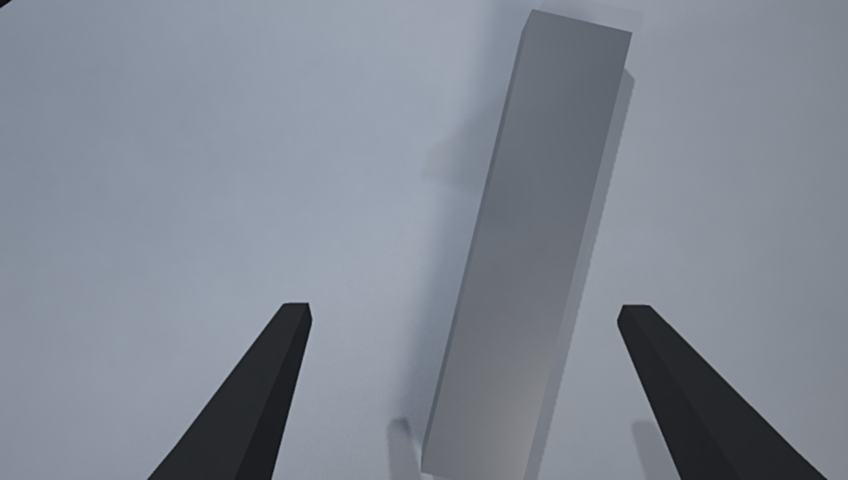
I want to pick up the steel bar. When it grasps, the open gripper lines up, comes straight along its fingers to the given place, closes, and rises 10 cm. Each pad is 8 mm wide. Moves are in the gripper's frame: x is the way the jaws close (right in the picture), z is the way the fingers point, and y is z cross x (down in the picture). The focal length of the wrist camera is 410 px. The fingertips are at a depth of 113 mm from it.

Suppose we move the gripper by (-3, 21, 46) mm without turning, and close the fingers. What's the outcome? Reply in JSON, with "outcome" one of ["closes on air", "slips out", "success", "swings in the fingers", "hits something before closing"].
{"outcome": "hits something before closing"}

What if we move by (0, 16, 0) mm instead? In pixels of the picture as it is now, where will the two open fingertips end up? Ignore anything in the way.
(319, 349) and (604, 351)

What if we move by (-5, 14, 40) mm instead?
(329, 260) and (556, 261)
